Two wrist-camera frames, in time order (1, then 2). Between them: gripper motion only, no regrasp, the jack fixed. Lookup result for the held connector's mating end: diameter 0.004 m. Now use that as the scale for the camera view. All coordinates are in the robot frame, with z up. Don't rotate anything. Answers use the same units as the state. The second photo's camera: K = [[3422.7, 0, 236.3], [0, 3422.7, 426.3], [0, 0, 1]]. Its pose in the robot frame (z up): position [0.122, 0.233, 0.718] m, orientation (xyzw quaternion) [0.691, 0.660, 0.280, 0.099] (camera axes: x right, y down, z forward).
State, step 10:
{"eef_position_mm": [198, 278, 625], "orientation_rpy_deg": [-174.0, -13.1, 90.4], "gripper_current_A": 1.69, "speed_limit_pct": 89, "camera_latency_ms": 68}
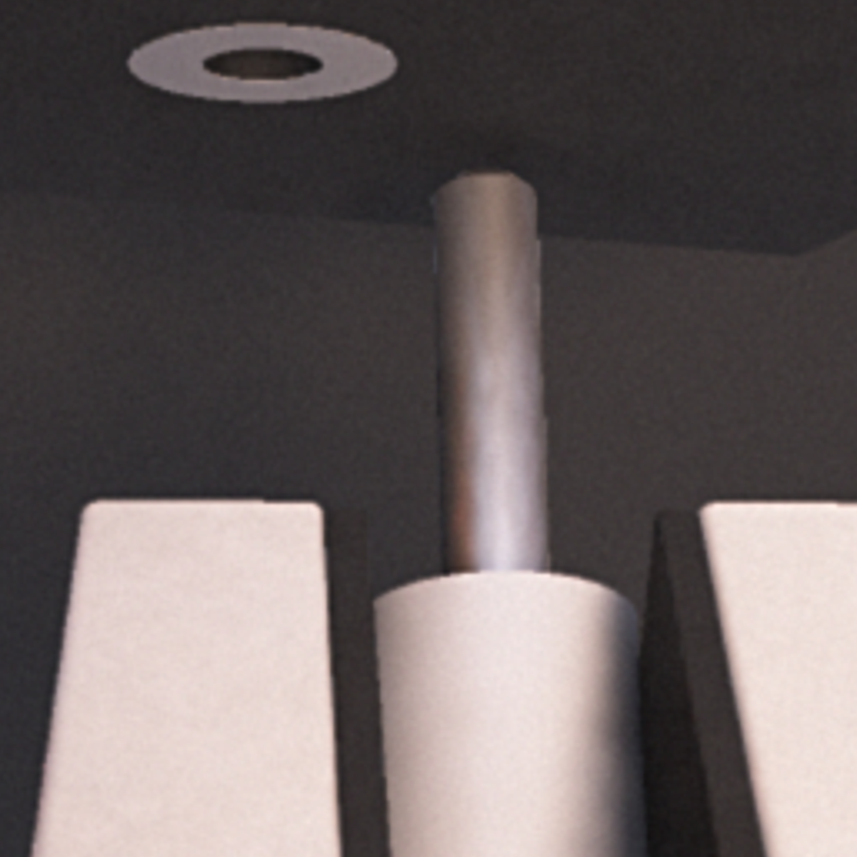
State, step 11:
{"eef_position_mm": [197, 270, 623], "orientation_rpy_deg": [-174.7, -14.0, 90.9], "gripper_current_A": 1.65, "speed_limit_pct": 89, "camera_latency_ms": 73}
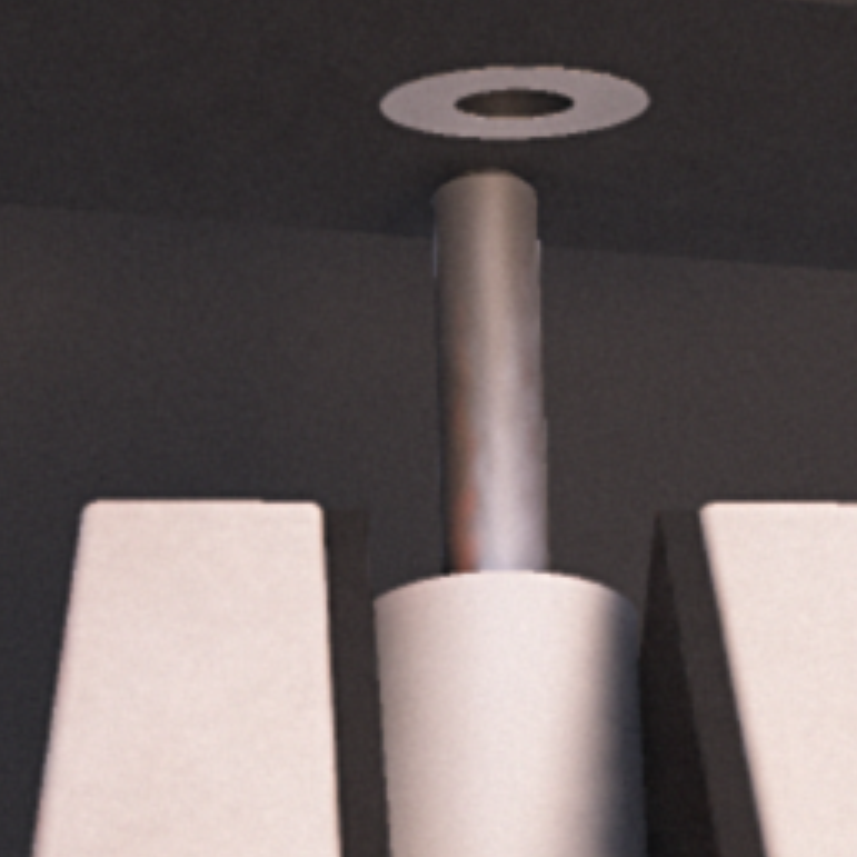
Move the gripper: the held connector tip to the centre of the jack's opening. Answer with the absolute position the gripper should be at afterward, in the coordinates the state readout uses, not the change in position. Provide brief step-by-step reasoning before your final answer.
Now at [197, 270, 623]
Move by [-7, -2, 7]
x: 197 - 7 = 190
y: 270 - 2 = 268
z: 623 + 7 = 630
=> [190, 268, 630]

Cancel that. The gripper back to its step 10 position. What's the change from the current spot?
[1, 8, 2]
